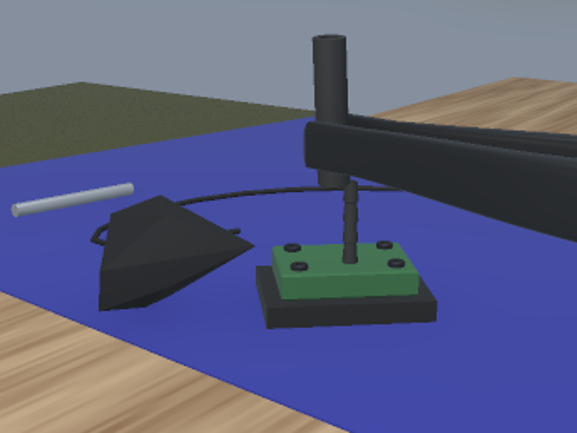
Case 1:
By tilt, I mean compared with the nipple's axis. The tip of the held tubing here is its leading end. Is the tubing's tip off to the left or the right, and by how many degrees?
The right, 2°
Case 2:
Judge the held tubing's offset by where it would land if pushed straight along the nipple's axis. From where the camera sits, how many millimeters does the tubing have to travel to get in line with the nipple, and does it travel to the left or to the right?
4.8 mm, to the right
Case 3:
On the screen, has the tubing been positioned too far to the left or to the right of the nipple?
It has been positioned too far to the left.
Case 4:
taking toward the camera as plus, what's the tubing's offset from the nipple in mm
+5.1 mm
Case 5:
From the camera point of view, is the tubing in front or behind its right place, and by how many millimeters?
In front, 5.1 mm
